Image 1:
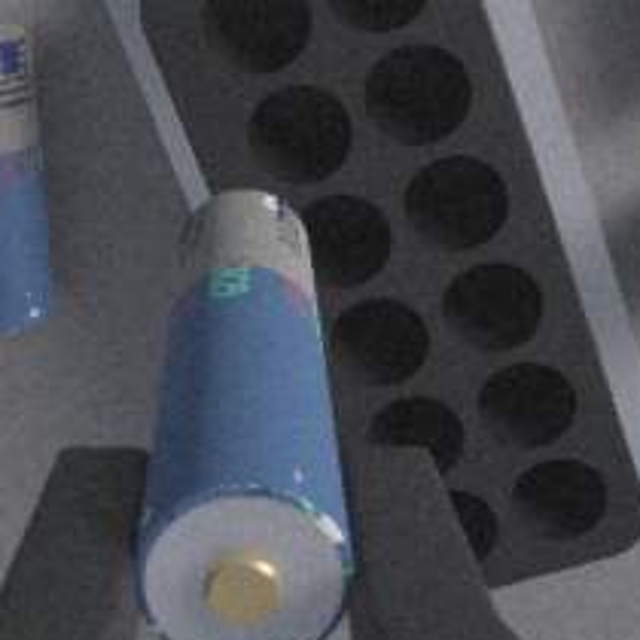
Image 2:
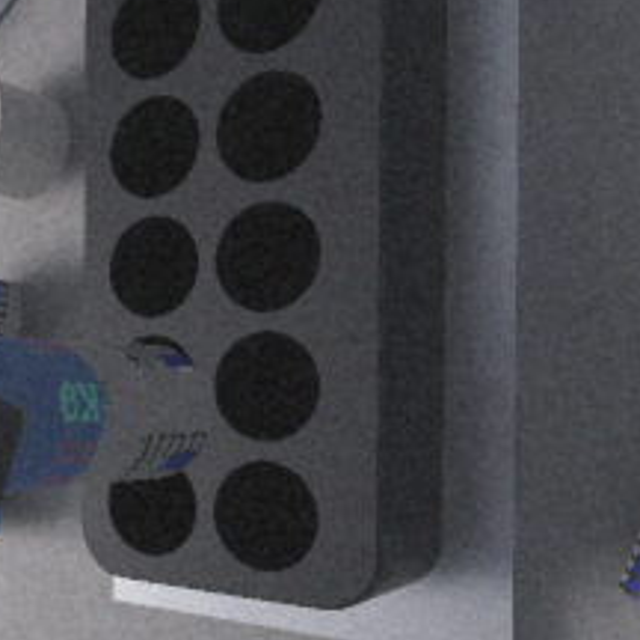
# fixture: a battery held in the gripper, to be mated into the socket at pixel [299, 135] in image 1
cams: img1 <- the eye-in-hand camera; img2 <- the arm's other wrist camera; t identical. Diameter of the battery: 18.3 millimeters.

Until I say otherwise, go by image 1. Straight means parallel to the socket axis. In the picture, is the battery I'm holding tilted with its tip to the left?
Yes

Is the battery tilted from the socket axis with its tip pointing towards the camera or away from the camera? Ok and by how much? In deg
Away, 1°

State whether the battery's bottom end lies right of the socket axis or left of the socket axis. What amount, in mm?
Left, 8.4 mm

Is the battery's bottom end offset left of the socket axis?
Yes
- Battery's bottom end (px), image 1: (243, 248)
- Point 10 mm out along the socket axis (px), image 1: (300, 154)
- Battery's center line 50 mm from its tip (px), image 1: (243, 469)
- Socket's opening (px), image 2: (265, 386)
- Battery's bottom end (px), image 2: (153, 411)
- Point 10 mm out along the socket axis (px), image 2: (238, 386)
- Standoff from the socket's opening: 50.2 mm
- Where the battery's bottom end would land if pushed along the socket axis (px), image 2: (307, 406)
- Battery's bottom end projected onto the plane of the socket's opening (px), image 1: (255, 132)

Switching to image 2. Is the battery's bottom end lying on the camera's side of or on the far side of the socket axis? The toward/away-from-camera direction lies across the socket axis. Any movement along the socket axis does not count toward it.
Camera's side

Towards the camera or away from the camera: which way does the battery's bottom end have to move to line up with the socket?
Away
